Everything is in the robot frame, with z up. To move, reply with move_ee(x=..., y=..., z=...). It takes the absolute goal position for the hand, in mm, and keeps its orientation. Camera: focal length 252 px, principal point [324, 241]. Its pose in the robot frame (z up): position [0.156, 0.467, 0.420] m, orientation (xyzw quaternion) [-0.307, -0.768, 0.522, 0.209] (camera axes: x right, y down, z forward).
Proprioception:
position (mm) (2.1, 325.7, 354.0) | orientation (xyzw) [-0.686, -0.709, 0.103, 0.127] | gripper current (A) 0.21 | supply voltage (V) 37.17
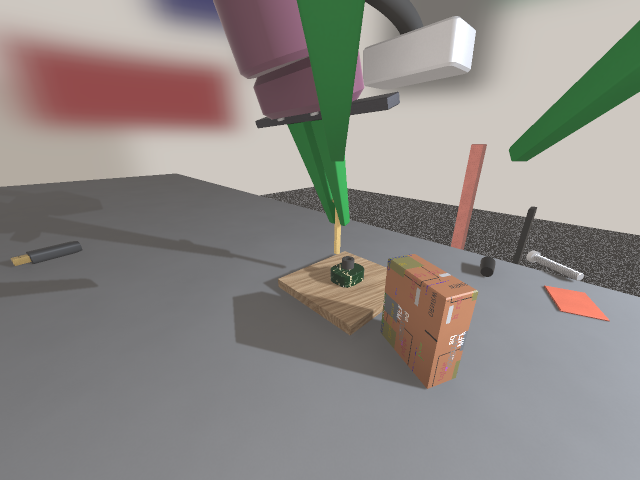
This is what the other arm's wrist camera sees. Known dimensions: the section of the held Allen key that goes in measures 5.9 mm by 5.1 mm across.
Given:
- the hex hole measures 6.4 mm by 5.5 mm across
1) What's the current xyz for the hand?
(2.1, 325.7, 354.0)
